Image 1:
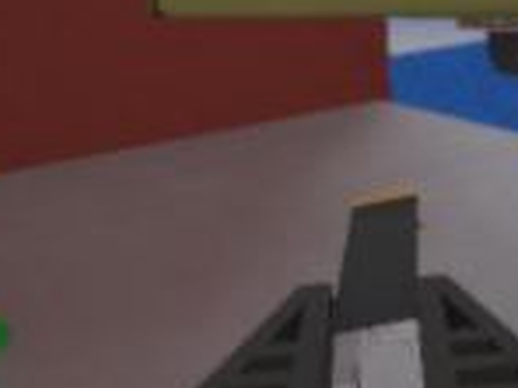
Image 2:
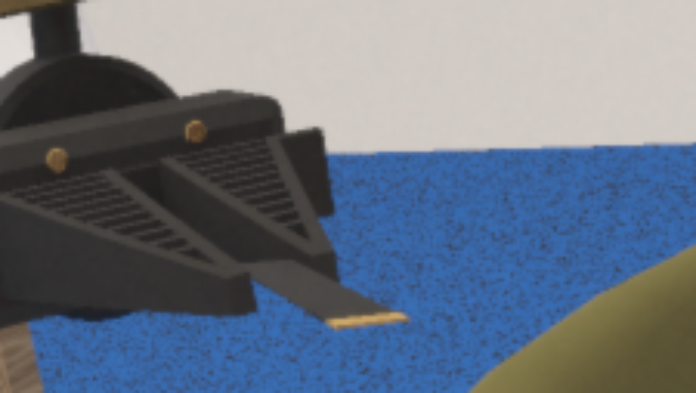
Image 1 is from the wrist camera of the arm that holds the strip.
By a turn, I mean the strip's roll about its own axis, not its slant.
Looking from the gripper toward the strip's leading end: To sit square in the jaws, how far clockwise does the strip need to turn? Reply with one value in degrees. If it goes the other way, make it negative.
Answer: 8
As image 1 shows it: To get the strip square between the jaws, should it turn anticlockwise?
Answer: No
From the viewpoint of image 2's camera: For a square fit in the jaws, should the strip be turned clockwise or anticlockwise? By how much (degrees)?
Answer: 8° anticlockwise
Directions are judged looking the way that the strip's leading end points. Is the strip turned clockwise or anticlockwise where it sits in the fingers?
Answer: Anticlockwise
